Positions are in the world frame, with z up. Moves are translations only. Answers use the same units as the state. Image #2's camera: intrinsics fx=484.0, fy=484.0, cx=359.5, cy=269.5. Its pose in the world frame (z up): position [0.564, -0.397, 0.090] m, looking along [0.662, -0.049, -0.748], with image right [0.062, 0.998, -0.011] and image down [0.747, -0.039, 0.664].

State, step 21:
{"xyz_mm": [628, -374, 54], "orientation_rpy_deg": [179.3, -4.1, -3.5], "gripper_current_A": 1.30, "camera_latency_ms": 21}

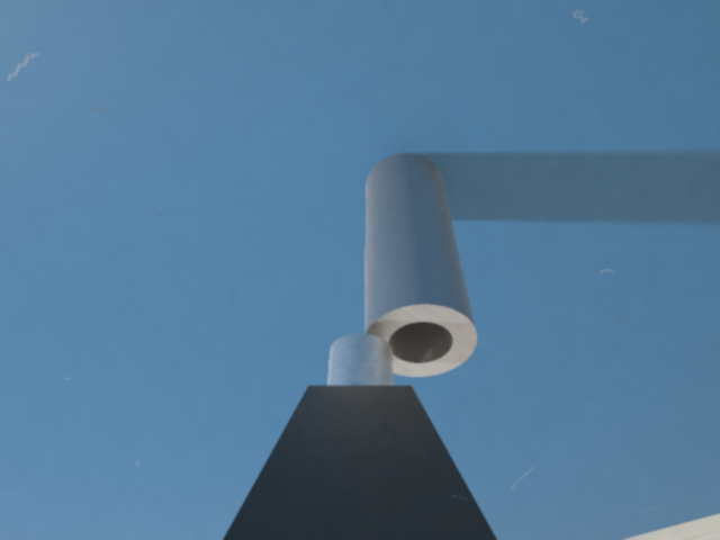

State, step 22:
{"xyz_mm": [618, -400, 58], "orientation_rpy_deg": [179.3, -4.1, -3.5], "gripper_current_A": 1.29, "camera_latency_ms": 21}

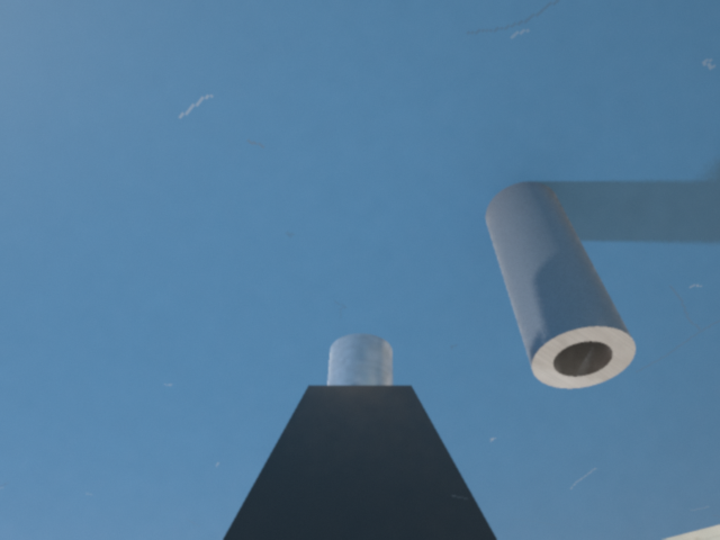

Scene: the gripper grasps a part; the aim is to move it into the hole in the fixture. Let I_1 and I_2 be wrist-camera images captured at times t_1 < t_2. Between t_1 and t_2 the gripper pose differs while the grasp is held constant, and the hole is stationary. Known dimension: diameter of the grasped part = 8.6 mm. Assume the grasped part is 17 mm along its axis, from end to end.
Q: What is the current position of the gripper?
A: [618, -400, 58]

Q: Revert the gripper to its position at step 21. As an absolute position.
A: [628, -374, 54]
